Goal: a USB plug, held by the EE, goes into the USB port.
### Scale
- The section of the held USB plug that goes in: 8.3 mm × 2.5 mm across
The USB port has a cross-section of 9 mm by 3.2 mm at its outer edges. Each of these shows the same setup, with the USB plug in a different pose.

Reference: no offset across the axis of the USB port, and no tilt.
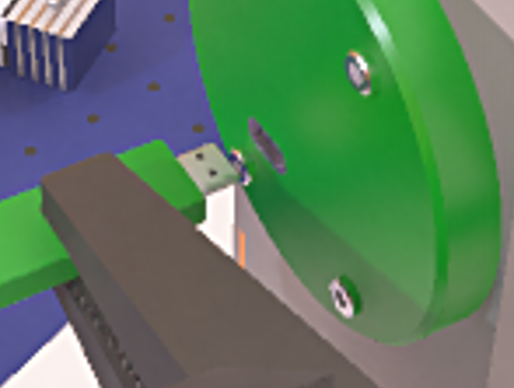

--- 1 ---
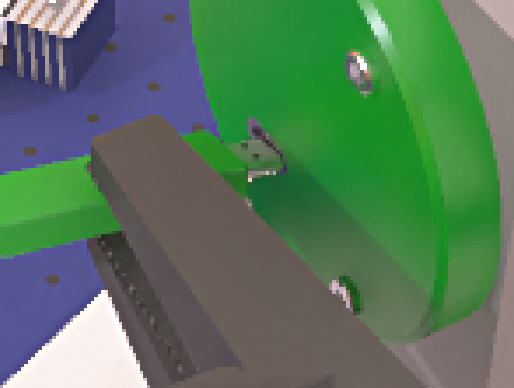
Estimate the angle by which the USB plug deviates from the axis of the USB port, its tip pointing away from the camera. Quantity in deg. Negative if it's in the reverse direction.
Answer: +3
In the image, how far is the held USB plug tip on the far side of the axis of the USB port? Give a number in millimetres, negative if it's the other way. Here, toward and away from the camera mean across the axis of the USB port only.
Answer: -1.3
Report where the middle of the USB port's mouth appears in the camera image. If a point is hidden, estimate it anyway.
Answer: (266, 145)
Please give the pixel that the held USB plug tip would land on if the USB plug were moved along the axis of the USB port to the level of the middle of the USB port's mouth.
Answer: (273, 153)

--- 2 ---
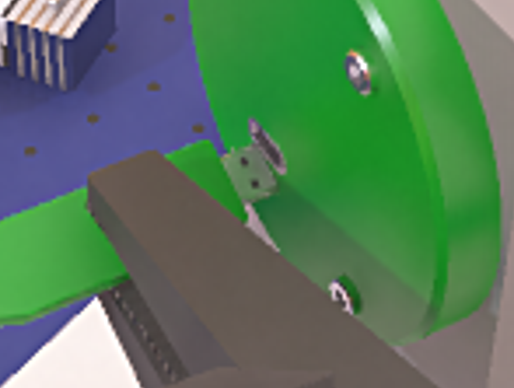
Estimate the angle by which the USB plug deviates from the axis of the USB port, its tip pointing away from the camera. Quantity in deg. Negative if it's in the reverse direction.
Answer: 0
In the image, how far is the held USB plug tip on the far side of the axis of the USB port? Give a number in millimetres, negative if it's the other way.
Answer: +2.9
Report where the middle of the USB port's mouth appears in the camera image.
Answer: (266, 145)
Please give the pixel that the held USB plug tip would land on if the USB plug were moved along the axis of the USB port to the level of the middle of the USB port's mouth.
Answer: (267, 167)

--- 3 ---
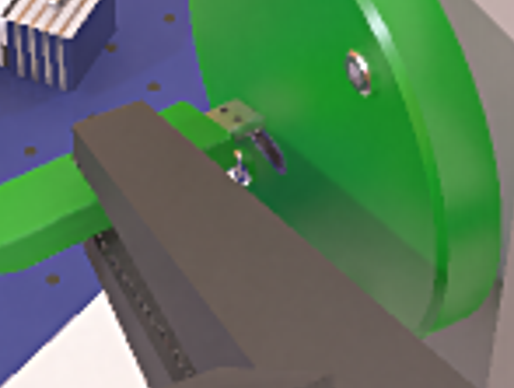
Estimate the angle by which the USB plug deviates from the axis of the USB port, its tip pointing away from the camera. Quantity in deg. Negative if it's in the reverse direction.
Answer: +3
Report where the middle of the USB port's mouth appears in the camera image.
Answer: (266, 145)
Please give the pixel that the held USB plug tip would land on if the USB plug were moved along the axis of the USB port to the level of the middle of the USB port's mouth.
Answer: (253, 112)
